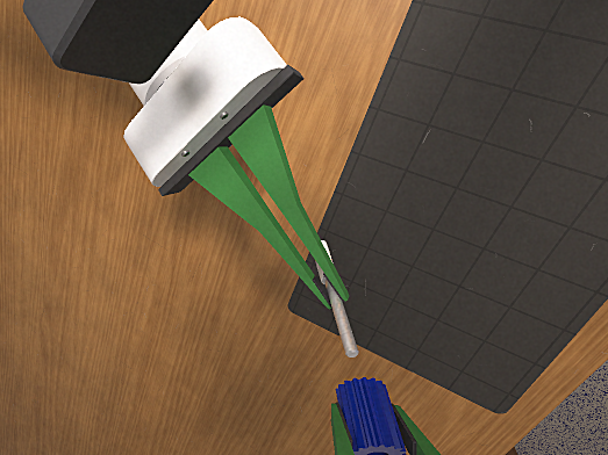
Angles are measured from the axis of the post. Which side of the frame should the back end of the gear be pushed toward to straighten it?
Right

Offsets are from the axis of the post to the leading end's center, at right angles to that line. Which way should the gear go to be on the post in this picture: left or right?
right

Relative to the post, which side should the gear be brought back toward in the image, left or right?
Right

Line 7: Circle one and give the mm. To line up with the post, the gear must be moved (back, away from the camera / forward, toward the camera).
Back, away from the camera, 7.6 mm
